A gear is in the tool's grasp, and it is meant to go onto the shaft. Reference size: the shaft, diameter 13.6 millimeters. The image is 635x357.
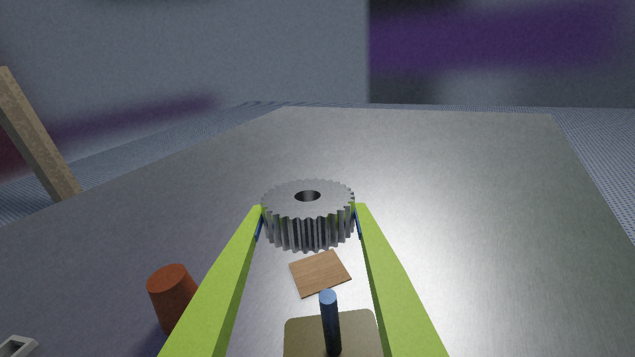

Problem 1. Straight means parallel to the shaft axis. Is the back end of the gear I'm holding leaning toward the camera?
No.
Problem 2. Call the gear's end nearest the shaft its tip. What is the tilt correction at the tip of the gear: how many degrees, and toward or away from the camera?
6° away from the camera
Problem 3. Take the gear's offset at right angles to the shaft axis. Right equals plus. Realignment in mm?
5.5 mm
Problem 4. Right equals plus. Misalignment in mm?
-5.5 mm
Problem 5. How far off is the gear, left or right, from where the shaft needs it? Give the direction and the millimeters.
5.5 mm left
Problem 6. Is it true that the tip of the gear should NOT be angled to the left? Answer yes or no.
yes
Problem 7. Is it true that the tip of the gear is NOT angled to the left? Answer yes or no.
no
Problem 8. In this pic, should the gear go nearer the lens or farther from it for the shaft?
Farther
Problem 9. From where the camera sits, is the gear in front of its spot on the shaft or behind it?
in front
